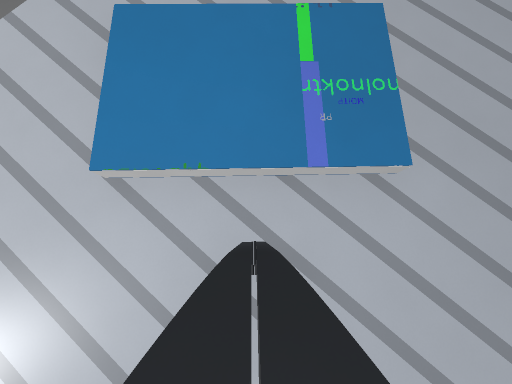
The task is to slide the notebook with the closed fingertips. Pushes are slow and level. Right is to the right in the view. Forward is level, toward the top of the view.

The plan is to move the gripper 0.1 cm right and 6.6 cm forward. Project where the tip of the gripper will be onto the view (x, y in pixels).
(255, 114)

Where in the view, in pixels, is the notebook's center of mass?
(251, 86)

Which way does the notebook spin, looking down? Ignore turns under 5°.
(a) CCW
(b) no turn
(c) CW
b

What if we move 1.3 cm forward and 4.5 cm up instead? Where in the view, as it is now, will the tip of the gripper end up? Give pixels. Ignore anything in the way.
(253, 195)

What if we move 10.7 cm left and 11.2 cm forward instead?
(60, 37)
